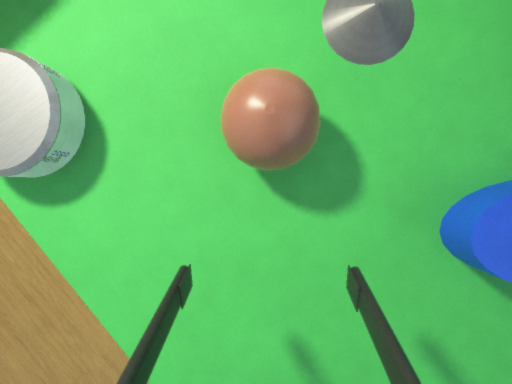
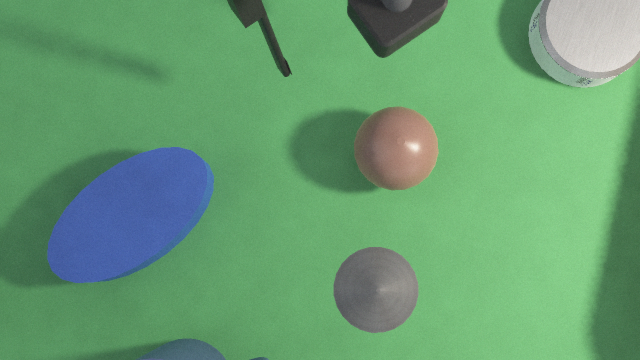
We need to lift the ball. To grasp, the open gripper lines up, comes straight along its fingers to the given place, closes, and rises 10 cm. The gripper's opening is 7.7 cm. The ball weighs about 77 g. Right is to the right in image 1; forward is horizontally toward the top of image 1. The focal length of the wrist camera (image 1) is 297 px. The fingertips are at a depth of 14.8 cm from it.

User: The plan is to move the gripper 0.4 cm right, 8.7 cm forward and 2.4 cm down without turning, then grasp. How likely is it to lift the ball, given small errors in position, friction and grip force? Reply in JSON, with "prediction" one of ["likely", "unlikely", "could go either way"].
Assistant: {"prediction": "could go either way"}

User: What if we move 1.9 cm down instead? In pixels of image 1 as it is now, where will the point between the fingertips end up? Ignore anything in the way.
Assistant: [268, 265]

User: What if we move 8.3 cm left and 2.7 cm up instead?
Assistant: [70, 292]

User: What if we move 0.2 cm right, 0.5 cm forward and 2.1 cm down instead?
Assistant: [272, 256]
